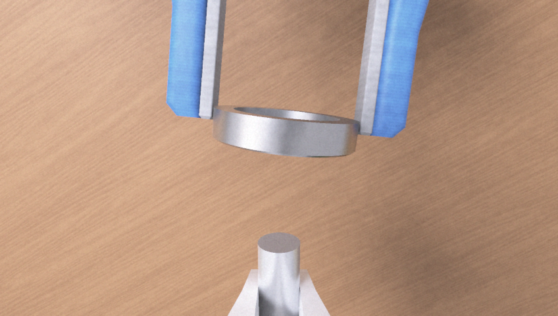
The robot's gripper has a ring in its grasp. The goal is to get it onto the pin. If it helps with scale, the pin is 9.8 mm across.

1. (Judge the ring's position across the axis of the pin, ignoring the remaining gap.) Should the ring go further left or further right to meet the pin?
left
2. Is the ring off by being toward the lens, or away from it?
Toward the lens, 10.1 mm.
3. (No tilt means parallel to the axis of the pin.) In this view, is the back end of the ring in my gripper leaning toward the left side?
No
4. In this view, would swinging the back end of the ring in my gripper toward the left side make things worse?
No
